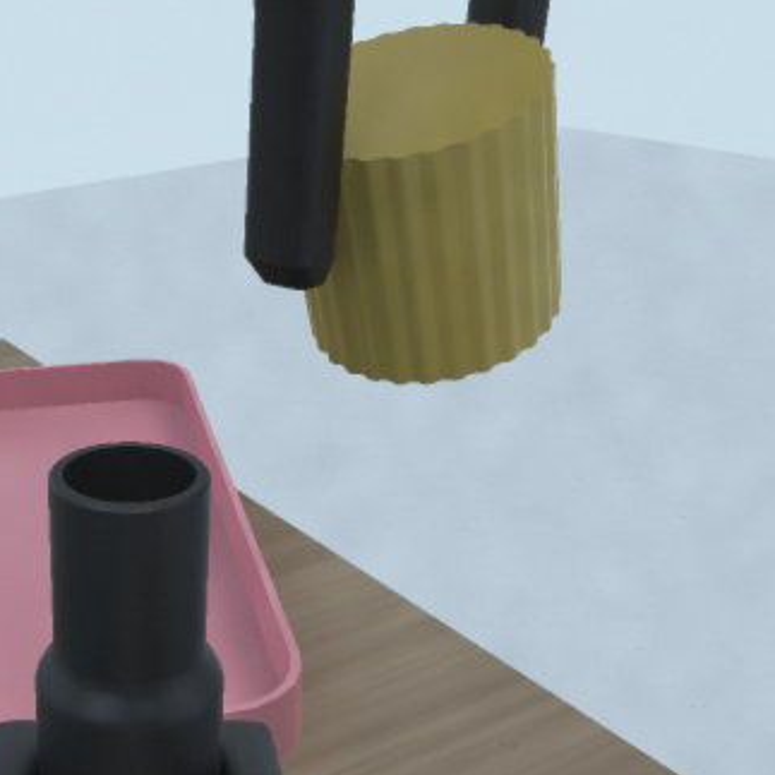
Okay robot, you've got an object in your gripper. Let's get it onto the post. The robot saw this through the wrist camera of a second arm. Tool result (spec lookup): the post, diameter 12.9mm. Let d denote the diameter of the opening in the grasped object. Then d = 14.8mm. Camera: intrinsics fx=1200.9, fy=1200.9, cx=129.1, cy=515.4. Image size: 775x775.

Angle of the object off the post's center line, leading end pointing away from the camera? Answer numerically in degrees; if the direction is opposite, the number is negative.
18
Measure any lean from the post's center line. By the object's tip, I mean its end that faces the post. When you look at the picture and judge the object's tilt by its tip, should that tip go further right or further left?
The tip should go further left.
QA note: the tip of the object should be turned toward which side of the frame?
Left
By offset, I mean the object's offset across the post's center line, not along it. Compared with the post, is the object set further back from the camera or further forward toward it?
Further back
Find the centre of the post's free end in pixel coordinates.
[129, 473]
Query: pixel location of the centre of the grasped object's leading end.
[432, 307]
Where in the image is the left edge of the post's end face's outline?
[49, 468]
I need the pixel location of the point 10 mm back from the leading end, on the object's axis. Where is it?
[420, 201]
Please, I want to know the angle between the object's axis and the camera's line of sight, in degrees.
55
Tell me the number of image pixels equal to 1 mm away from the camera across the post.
5.6
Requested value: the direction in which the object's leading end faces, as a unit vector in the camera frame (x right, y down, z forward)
[0.26, 0.70, 0.66]
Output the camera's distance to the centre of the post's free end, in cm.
9.4 cm
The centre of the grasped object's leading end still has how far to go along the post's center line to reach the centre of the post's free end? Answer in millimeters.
9.7 mm
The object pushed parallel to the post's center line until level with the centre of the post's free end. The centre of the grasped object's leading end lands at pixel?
[419, 416]
